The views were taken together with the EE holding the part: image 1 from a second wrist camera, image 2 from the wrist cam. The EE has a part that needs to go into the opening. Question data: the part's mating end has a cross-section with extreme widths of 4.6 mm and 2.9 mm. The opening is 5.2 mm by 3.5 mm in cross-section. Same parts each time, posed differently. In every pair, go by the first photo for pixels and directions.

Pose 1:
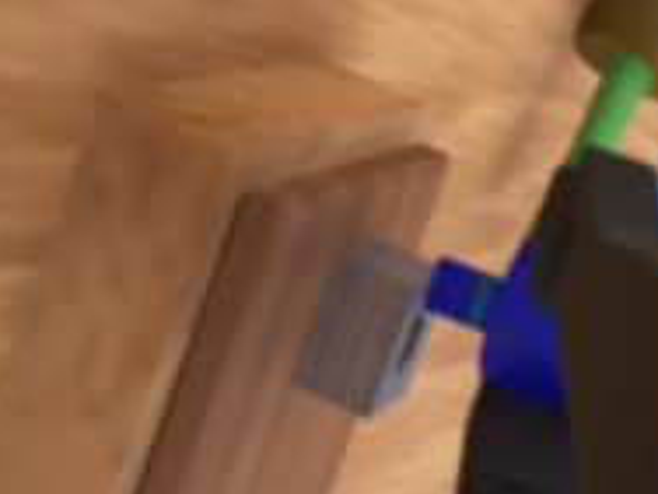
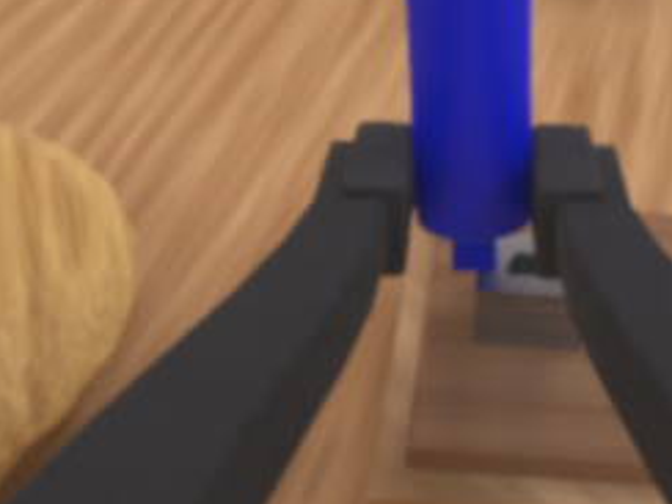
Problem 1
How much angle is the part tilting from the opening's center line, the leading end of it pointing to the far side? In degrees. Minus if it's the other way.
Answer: 1
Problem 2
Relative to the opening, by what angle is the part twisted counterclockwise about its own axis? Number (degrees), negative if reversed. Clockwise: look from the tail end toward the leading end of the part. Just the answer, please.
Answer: 3
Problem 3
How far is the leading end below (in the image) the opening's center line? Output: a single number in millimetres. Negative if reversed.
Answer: -5.4
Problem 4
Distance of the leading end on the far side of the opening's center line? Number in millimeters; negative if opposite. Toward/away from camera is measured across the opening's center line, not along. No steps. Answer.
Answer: -2.3
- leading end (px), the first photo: (436, 279)
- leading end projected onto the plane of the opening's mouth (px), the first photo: (433, 278)
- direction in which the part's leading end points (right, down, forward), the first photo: [-0.91, -0.32, 0.25]

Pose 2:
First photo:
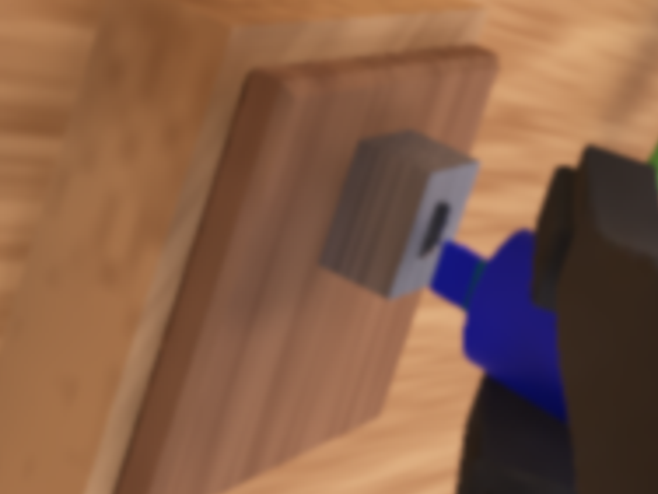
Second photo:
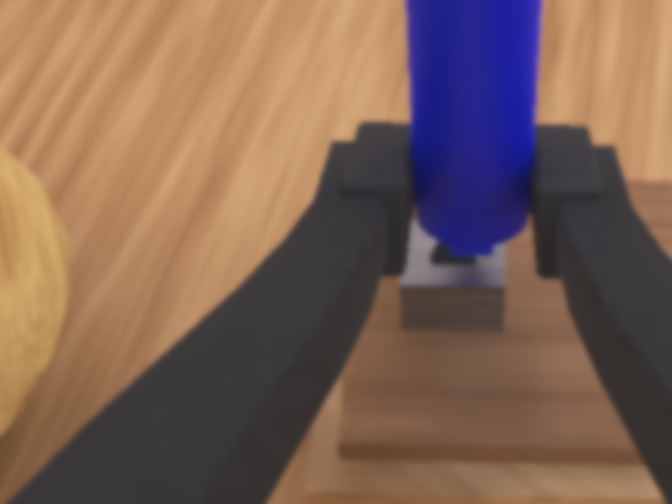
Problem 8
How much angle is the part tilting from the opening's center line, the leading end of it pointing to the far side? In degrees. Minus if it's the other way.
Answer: 13
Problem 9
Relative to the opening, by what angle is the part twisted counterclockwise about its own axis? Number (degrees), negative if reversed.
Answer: 0
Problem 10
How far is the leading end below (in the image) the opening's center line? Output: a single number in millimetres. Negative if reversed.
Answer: 2.1
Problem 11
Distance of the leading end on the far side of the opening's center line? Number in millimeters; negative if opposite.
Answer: -0.1
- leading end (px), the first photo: (446, 263)
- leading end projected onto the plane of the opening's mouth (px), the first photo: (424, 252)
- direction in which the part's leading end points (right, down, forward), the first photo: [-0.75, -0.35, 0.57]

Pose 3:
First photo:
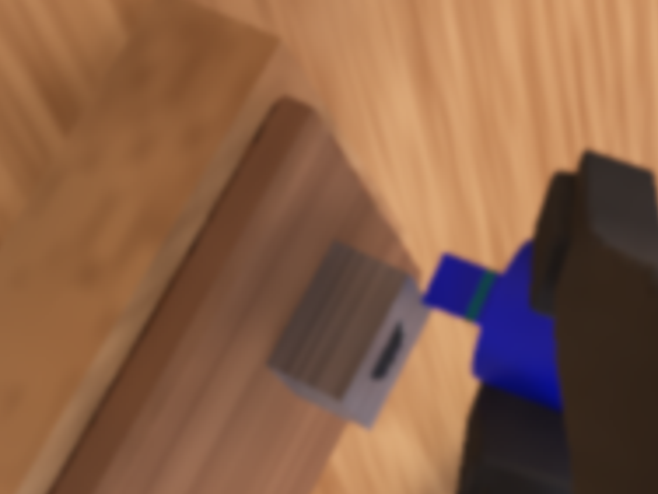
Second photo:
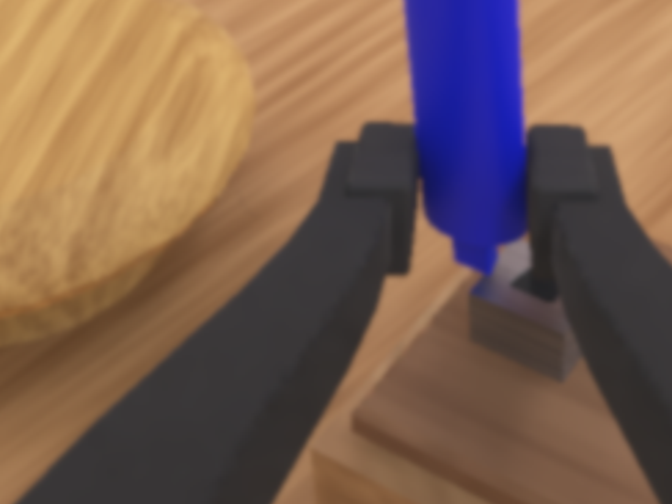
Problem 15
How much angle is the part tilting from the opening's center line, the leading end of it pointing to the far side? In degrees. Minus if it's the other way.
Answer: -1
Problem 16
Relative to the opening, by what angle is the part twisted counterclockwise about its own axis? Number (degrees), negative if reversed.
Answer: -1
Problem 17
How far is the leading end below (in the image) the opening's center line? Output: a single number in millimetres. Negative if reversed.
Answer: -6.6
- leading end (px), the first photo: (435, 281)
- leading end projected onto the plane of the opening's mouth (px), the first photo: (424, 276)
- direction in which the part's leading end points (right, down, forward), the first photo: [-0.91, -0.29, 0.30]

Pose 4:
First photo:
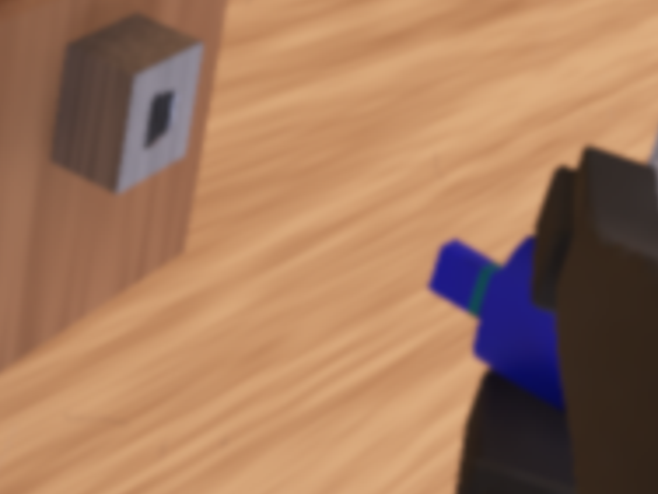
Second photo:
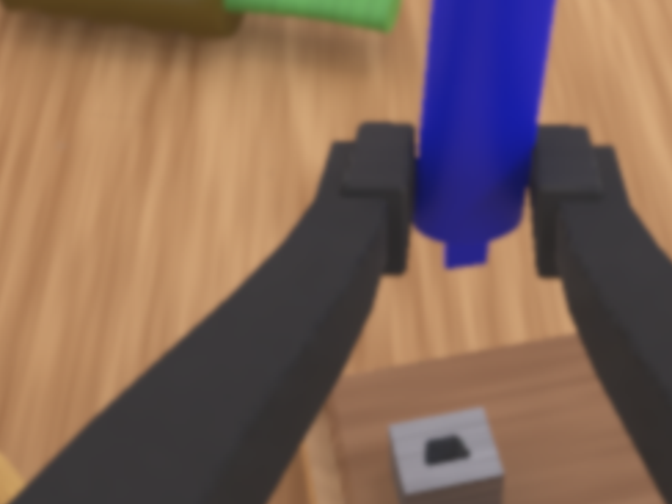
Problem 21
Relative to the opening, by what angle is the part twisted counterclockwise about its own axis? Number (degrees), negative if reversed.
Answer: 2
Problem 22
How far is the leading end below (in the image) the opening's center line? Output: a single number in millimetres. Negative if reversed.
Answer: 0.8
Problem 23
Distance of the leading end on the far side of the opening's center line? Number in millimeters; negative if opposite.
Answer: 3.0
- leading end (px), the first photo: (442, 260)
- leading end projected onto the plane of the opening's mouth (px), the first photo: (172, 133)
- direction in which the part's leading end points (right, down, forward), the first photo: [-0.84, -0.43, 0.33]

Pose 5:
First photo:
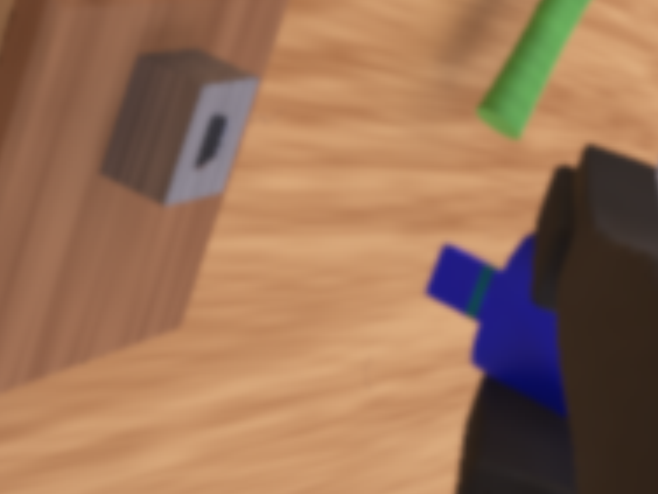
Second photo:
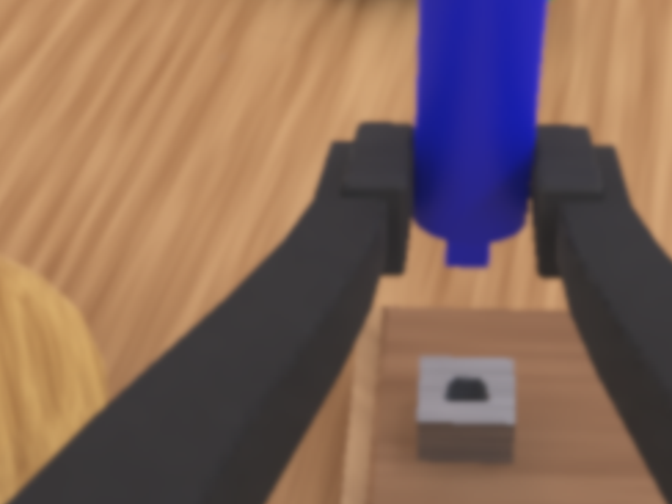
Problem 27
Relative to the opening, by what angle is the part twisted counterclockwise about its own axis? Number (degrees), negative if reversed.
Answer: 0
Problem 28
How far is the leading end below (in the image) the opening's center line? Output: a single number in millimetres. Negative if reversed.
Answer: 1.1
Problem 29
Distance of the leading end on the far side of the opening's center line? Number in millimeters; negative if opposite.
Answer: -4.3
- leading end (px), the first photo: (440, 266)
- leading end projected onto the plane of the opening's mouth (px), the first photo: (186, 142)
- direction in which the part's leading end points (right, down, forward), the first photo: [-0.86, -0.39, 0.33]
